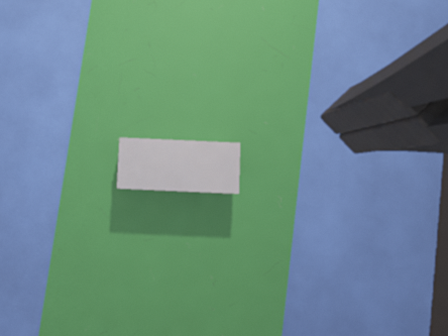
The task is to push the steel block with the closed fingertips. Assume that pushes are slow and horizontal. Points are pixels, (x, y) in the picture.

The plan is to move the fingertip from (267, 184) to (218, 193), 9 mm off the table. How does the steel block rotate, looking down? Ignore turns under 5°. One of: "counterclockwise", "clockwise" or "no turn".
clockwise

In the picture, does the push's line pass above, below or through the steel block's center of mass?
Below it

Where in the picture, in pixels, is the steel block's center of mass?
(177, 166)

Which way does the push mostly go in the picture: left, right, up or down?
left
